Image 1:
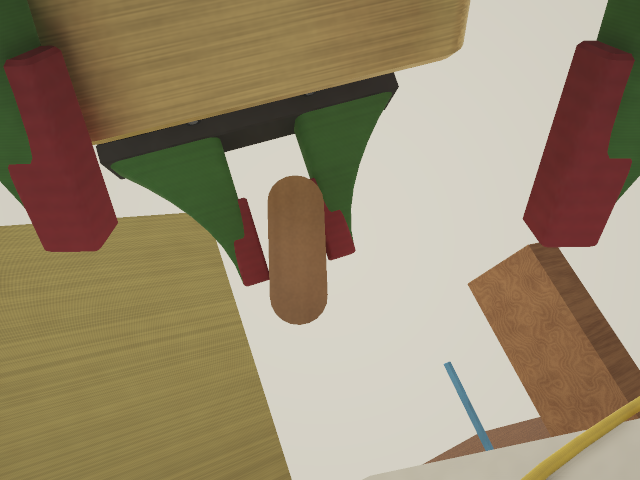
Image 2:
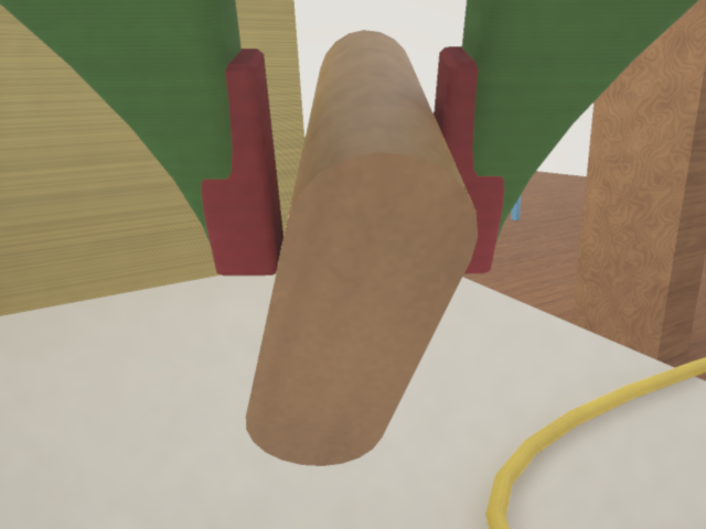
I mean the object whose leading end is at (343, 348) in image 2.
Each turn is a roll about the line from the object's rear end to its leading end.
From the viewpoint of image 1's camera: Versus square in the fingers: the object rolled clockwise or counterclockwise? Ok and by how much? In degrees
Clockwise, 15°
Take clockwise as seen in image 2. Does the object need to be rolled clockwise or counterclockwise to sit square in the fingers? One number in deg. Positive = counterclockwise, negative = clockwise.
15
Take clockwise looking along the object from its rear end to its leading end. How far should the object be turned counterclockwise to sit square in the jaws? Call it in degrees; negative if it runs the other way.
-15
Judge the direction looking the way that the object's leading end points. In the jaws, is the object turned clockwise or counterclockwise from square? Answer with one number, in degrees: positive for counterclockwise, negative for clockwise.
15
